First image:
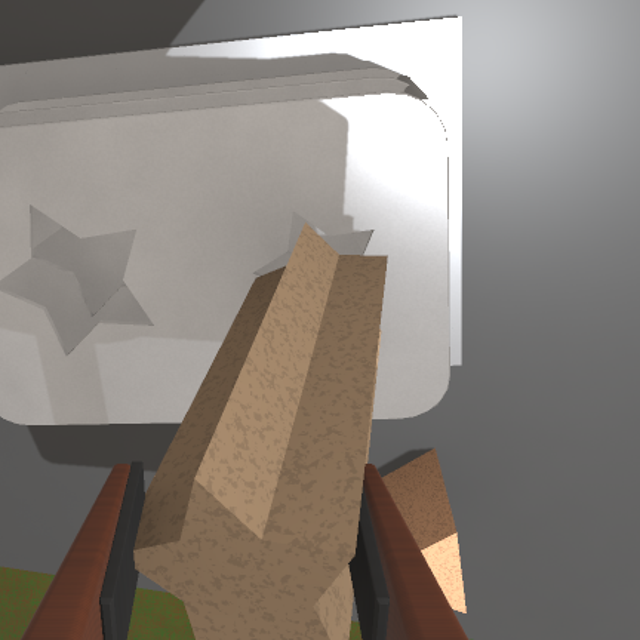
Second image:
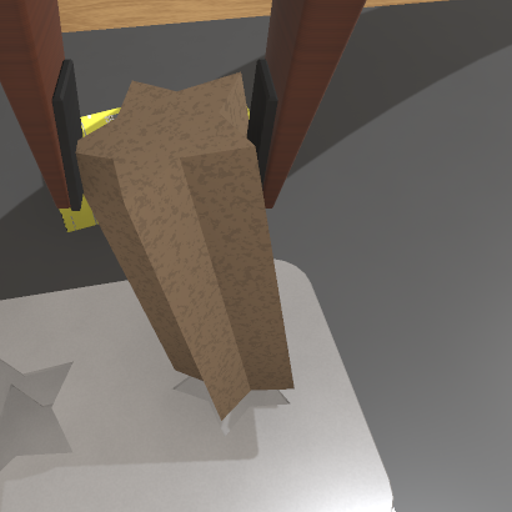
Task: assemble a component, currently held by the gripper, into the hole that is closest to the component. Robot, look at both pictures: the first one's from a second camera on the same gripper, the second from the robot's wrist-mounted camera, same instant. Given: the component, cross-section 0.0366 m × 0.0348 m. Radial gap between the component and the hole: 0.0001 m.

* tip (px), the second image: x=236, y=361
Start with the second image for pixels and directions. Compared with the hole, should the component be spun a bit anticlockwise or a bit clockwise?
anticlockwise
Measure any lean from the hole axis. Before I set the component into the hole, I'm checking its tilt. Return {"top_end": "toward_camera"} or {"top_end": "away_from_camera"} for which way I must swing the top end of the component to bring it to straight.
{"top_end": "away_from_camera"}
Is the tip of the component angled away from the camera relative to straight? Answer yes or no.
yes
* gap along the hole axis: 10 mm
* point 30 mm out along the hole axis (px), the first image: x=320, y=327
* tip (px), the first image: x=325, y=286
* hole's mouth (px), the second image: x=232, y=379
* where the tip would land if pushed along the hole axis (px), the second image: x=236, y=378
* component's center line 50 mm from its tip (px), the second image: x=202, y=255
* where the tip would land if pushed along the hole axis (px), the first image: x=324, y=269
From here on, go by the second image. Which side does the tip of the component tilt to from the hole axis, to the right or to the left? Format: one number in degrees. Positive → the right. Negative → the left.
+8.8
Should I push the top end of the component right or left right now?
Right
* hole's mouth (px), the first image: x=319, y=269
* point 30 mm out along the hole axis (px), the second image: x=231, y=324
